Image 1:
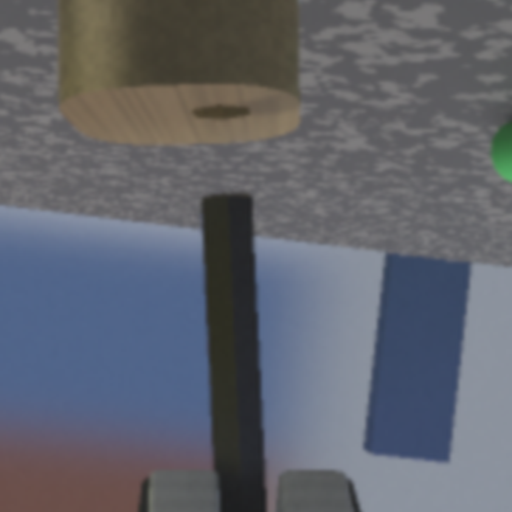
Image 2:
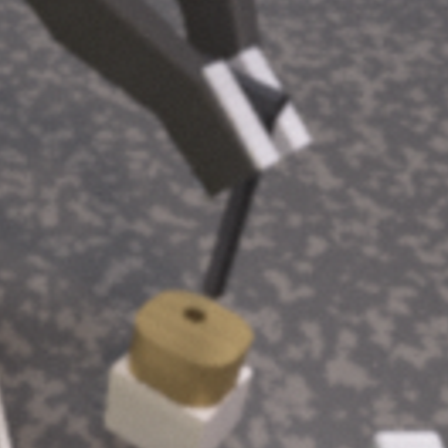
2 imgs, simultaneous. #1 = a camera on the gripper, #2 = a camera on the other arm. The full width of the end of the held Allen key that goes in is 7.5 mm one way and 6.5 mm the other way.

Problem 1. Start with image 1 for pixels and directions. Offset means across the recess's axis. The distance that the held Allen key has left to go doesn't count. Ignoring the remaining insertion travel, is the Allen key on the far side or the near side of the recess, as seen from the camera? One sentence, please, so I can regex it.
It is on the far side.
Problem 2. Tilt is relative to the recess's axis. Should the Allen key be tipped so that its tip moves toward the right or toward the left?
Its tip should move toward the right.
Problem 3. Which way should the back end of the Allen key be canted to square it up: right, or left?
It should be canted left.
